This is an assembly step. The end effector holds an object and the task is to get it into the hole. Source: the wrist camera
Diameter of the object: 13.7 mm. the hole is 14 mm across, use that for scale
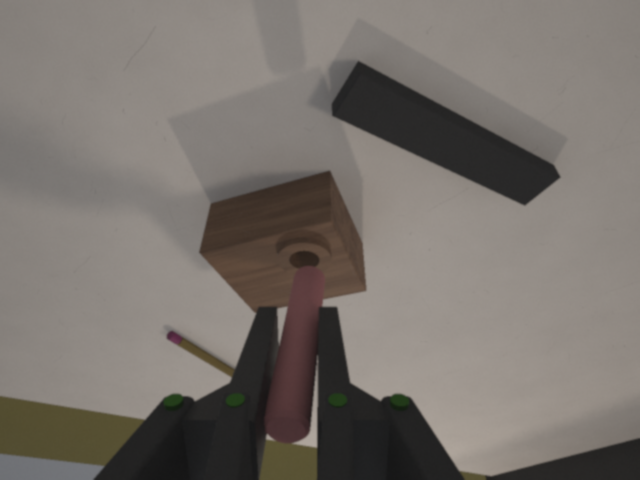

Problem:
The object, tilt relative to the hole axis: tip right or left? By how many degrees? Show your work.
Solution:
Tip at (309, 277)
50 mm back along its center line: (297, 359)
If it were straight, that would be at (307, 390)
The difference has a component of 11.0 px left
At about 2.86 px/mm, that's 11.0 / 2.86 = 3.8 mm
Its rear end leans asin(3.8 / 50) = 4° that way, so its tip points right
So: Right, 4°
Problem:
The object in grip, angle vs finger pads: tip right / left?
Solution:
Right
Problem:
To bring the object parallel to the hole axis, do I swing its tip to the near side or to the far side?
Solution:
Near side
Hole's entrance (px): (304, 260)
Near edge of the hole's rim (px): (304, 250)
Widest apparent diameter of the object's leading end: 25 px
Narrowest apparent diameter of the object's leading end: 21 px
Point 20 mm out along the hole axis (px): (303, 297)
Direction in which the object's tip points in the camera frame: [0.06, -0.47, 0.88]
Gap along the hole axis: 9.7 mm
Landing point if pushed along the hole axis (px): (310, 260)
